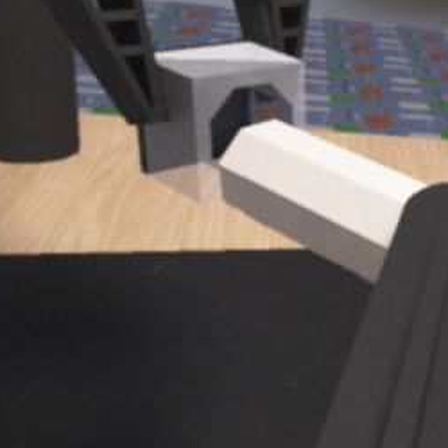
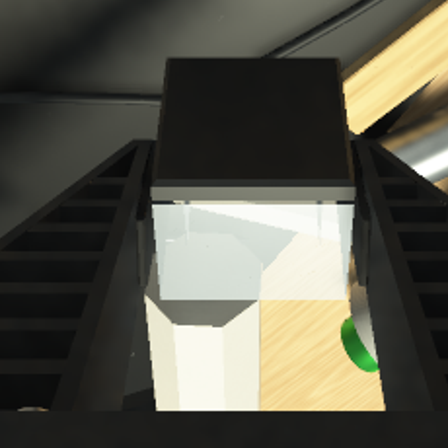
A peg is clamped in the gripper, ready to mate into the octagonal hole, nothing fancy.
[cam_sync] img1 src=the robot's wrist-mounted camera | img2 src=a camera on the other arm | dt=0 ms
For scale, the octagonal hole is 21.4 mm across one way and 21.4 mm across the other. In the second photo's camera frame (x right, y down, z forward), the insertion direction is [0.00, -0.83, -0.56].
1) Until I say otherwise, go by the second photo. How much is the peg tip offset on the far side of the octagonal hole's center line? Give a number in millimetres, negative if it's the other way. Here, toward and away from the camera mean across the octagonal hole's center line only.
2.6
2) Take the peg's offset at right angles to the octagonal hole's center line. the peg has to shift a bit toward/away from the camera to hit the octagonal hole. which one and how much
toward, 2.6 mm
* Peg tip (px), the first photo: (262, 169)
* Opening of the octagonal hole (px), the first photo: (253, 131)
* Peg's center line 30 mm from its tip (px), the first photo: (357, 215)
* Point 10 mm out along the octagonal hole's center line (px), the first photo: (281, 144)
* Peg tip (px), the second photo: (204, 277)
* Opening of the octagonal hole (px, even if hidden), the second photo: (253, 227)
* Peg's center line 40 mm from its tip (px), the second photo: (210, 406)
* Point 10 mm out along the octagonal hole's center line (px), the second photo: (253, 267)
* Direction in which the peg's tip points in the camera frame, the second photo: [0.00, -0.83, -0.56]
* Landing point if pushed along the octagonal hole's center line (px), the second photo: (201, 217)
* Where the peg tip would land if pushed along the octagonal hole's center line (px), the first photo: (219, 148)
